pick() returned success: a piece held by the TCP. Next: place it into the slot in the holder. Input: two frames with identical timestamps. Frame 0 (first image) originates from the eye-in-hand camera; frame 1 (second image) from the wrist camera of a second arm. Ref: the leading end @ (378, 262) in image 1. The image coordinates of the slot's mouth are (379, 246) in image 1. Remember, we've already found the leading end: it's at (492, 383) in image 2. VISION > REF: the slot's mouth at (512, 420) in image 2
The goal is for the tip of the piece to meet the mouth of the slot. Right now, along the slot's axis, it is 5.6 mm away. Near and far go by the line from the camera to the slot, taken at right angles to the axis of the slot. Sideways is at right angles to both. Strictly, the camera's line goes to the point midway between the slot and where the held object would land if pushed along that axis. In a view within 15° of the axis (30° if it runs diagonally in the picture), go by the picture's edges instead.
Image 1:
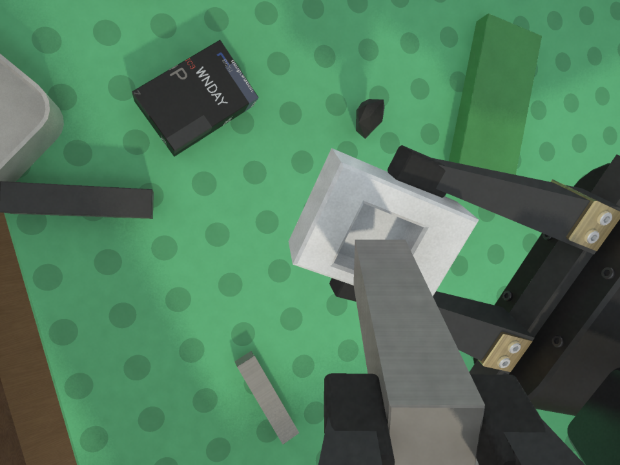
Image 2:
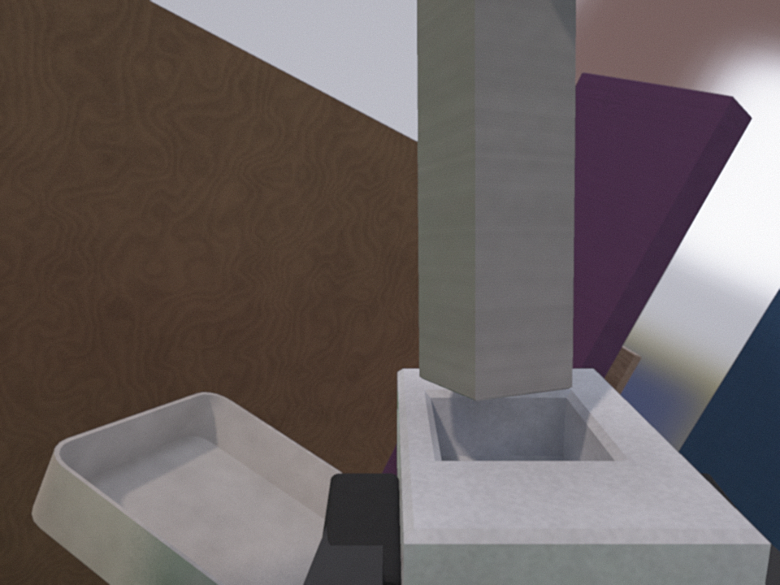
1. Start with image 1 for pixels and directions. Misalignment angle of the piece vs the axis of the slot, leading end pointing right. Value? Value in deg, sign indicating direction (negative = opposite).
5
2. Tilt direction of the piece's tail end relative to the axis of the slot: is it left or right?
Left
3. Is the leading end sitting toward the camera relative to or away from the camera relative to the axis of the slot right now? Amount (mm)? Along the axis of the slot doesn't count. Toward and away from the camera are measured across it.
2 mm away
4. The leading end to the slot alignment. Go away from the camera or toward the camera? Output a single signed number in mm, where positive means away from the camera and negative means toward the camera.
-2
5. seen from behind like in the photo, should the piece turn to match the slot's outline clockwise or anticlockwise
clockwise
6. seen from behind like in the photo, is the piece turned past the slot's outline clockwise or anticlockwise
anticlockwise
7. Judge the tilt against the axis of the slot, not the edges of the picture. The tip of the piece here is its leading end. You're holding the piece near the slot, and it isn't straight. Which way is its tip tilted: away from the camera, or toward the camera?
away
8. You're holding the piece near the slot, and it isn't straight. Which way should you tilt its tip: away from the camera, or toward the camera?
toward
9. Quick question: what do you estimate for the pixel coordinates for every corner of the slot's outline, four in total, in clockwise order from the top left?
(364, 204), (424, 228), (392, 285), (334, 264)
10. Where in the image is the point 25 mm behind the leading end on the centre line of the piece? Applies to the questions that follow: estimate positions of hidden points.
(390, 300)
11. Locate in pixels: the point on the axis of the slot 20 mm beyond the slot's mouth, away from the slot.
(397, 276)
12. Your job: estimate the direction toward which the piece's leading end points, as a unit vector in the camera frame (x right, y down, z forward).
[0.01, -0.35, 0.94]
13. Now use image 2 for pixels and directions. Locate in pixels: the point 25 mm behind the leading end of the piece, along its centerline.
(492, 209)
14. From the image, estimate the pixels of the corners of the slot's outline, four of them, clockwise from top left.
(430, 391), (566, 391), (618, 456), (442, 456)
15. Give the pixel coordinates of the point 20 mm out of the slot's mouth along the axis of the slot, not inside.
(518, 286)
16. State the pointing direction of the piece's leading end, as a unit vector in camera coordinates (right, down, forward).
[0.01, 1.00, 0.07]
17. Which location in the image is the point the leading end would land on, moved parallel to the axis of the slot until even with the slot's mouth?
(490, 419)
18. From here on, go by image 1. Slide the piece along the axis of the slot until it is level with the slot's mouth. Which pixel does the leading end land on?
(374, 254)
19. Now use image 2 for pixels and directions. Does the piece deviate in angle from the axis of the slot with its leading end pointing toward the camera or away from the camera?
Toward
